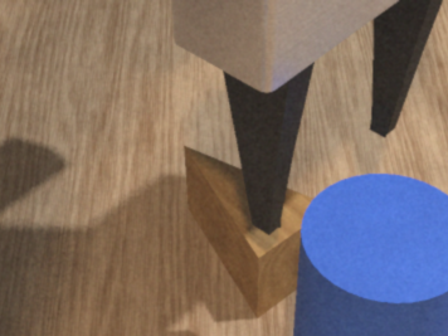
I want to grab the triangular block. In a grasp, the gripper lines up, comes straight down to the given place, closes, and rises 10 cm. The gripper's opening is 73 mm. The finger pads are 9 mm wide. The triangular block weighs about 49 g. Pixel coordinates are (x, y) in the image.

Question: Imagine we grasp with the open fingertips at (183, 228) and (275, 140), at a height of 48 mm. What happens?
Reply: The fingers miss it, and close on air.
